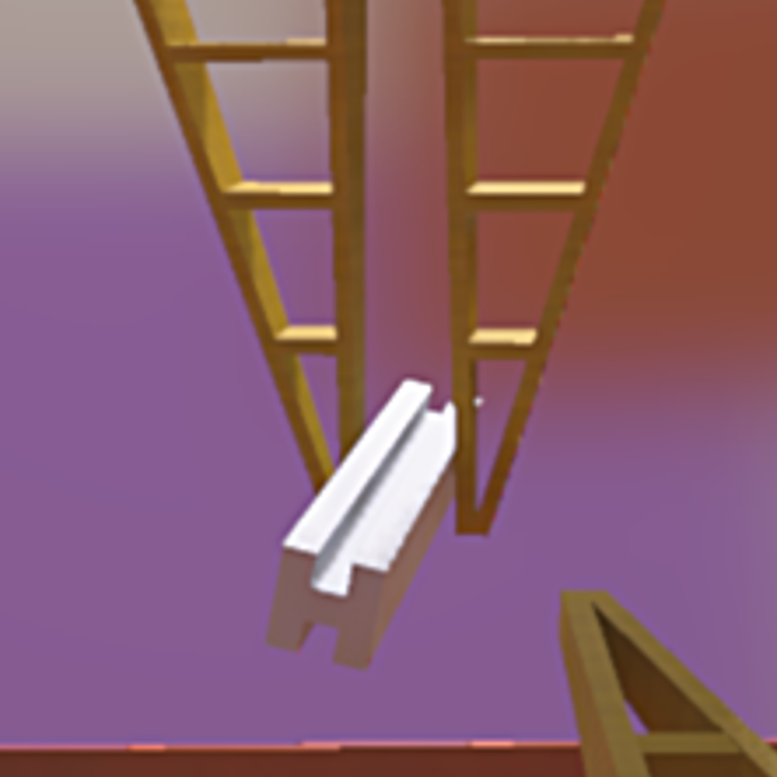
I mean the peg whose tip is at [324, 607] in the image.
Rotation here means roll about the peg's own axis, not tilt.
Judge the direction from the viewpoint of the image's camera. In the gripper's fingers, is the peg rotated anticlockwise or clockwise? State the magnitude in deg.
clockwise, 12 deg

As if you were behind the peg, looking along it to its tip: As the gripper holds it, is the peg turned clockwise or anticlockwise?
anticlockwise
